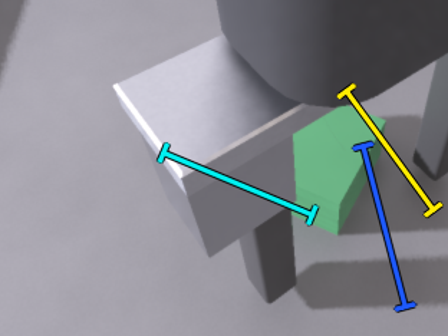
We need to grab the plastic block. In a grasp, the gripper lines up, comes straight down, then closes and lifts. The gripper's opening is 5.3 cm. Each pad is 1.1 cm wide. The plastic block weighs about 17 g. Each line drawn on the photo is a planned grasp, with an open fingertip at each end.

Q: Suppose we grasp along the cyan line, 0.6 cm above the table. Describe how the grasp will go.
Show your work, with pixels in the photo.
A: Open fingertips: (163, 152) and (312, 215)
Way in: a finger hits the plastic block at (347, 190).
Answer: A finger hits the plastic block on the way in.
